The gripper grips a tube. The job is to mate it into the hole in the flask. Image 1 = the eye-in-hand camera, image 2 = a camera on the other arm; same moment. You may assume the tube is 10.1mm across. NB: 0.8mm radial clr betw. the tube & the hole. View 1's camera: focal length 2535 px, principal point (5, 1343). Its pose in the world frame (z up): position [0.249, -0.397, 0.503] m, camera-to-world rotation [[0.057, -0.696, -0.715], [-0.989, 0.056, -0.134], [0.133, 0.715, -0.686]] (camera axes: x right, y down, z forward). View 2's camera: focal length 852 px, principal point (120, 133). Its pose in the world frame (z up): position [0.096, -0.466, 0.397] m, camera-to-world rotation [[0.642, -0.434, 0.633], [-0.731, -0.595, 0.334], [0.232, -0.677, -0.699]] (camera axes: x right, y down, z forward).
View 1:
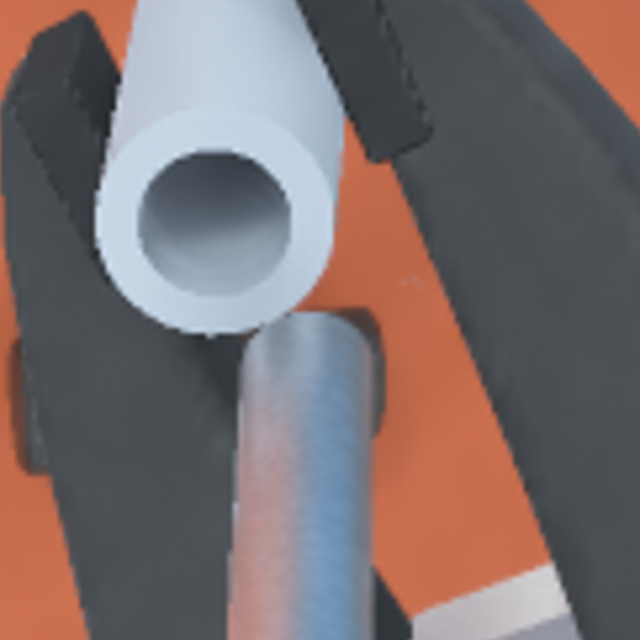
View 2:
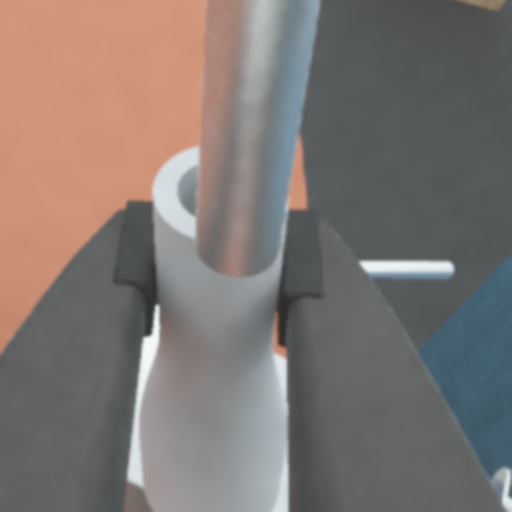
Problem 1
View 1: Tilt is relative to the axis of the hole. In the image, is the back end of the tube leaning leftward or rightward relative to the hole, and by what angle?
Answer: Rightward, 2.7°

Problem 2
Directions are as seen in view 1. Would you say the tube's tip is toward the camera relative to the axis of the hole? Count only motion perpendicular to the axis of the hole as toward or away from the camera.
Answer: no

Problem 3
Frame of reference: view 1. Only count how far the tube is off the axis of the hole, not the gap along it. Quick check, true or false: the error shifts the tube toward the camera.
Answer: False

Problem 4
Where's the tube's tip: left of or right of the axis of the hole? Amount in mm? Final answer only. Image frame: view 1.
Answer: right, 8.3 mm

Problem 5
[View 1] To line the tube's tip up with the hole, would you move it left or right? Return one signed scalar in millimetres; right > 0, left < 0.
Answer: -8.3
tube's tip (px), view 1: (306, 370)
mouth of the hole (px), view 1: (214, 225)
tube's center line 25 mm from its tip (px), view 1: (301, 581)
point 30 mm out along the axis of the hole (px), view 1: (178, 464)
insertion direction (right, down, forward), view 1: [0.13, -0.80, 0.59]
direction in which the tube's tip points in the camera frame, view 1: [0.08, -0.82, 0.57]
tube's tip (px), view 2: (237, 242)
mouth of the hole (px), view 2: (220, 190)
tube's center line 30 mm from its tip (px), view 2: (257, 46)
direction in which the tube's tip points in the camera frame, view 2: [0.03, 0.70, 0.71]
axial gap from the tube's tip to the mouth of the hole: 3.7 mm
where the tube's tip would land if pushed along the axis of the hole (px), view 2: (235, 262)
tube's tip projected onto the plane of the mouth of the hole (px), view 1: (309, 343)

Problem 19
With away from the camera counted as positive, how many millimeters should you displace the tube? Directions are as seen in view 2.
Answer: 11.8 mm

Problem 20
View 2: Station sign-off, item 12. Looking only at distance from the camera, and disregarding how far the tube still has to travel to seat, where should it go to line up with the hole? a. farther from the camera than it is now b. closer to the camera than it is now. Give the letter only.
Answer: a
